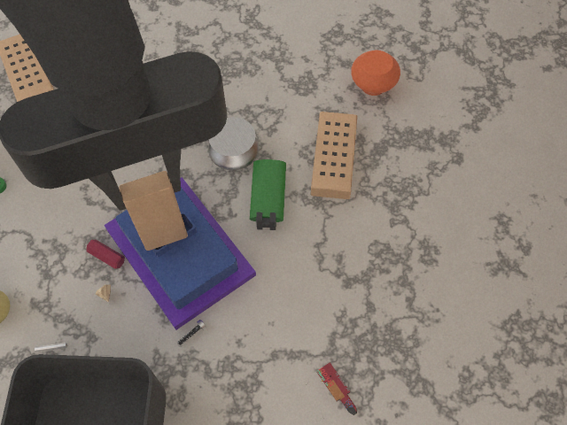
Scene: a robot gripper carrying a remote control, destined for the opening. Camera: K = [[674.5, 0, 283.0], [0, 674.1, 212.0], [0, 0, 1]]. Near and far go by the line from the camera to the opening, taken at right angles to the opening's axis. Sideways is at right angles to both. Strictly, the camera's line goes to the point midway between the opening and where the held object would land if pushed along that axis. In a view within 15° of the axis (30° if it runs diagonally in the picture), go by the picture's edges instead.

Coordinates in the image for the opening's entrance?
(169, 231)
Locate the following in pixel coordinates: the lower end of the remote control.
(164, 236)
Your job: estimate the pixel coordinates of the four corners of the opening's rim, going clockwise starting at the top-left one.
(145, 236), (183, 212), (194, 226), (156, 251)
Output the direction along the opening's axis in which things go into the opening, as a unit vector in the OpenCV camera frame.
[0.01, 0.46, 0.89]
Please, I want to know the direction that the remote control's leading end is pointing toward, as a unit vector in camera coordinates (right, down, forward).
[0.01, 0.46, 0.89]
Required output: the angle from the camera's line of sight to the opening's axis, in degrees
28
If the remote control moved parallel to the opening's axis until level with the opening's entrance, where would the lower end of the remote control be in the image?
(164, 236)
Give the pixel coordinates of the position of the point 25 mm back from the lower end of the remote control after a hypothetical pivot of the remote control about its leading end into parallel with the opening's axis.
(160, 224)
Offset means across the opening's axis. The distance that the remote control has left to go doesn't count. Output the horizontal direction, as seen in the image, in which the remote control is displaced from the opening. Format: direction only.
left
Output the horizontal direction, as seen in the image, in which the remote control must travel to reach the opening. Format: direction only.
right
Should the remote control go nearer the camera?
No
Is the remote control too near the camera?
Yes
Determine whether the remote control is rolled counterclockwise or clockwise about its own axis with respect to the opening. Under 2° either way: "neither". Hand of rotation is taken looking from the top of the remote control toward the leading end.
clockwise
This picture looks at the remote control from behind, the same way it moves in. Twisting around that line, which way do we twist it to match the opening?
Counterclockwise.
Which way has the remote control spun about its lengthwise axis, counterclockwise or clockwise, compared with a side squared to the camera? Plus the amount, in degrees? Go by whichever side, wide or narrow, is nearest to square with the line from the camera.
3° clockwise
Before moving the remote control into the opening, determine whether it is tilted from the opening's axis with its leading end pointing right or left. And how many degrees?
0°
